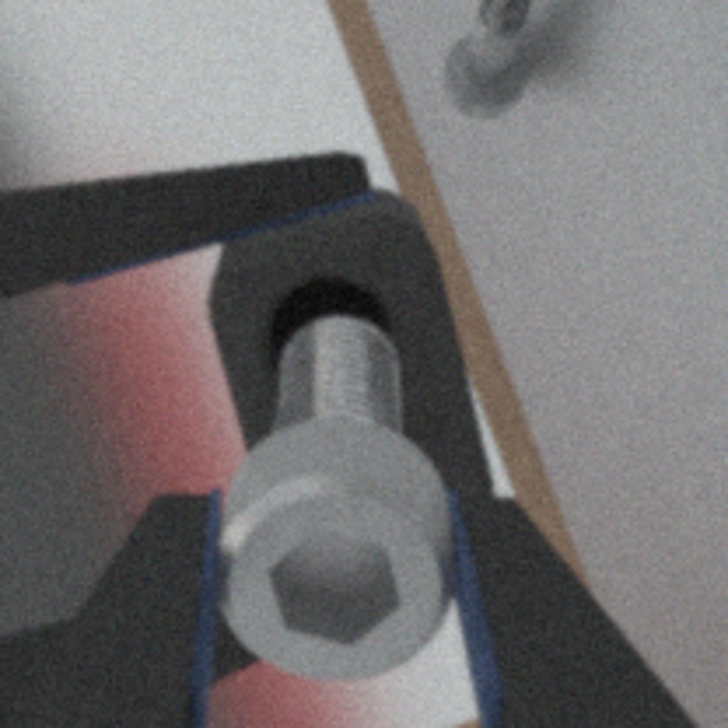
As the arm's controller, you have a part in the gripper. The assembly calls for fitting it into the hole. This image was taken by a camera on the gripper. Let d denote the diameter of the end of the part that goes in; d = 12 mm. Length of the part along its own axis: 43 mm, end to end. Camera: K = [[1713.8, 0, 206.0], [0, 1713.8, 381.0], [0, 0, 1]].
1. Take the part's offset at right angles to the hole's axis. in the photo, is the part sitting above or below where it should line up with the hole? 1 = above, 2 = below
2
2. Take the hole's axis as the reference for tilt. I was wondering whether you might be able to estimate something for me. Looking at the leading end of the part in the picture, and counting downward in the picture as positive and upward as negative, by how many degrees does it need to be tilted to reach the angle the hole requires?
+10°
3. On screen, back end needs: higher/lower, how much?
Higher, 10°
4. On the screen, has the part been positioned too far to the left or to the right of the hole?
It has been positioned too far to the right.
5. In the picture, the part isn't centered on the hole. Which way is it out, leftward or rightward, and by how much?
Rightward, 0.9 mm
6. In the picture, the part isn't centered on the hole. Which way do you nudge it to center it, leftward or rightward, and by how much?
Leftward, 0.9 mm
